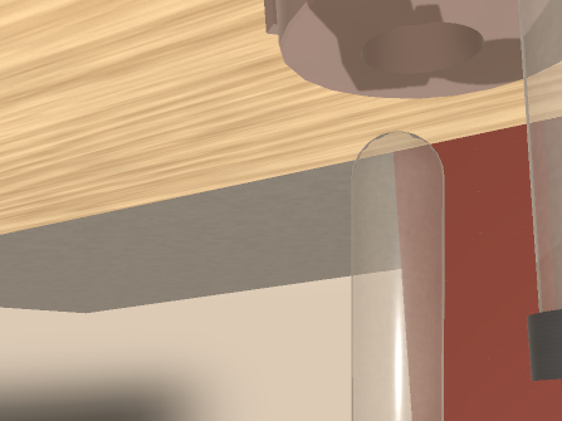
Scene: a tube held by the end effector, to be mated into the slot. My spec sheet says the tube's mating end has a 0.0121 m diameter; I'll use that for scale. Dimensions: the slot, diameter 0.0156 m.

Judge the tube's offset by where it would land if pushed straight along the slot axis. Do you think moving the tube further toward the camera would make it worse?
No
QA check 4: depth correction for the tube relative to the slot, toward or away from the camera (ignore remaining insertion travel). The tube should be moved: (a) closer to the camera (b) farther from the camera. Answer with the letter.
a
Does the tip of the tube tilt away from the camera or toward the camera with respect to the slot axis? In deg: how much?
Toward, 2°
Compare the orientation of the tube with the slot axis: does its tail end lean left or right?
Left
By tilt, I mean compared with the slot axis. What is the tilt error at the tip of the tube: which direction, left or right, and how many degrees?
Right, 4°
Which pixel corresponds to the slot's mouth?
(421, 49)
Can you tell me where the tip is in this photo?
(397, 133)
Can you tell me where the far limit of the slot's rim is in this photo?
(422, 72)
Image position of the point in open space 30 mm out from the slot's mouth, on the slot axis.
(438, 286)
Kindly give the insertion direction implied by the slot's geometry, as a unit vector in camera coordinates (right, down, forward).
[-0.07, -1.00, -0.01]
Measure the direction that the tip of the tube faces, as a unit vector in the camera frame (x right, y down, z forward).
[0.00, -1.00, -0.05]
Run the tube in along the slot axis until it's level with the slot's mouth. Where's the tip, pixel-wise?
(392, 57)
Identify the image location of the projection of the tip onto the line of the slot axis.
(427, 127)
